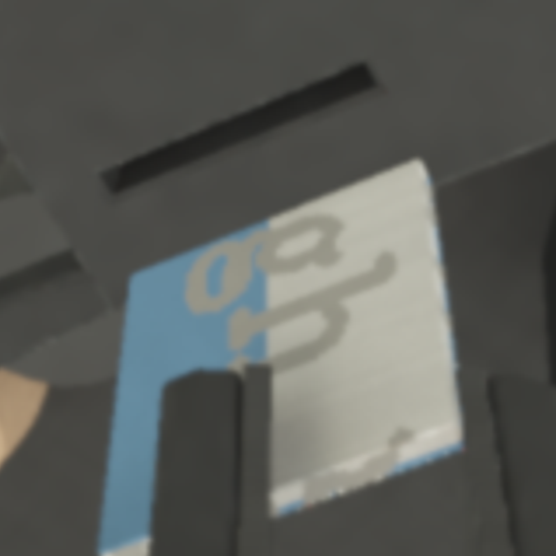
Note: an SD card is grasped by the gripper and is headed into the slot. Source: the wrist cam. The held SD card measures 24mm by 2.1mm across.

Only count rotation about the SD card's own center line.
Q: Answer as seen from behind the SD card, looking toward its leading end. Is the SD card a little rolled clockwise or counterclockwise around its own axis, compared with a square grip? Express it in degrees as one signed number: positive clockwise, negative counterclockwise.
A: -27

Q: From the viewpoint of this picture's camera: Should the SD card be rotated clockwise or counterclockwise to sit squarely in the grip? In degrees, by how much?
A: 27 degrees clockwise

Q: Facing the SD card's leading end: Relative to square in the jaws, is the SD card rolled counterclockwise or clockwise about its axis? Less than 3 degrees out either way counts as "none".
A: Clockwise

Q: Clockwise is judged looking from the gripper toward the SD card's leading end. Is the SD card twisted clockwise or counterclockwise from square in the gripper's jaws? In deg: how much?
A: 27 degrees counterclockwise
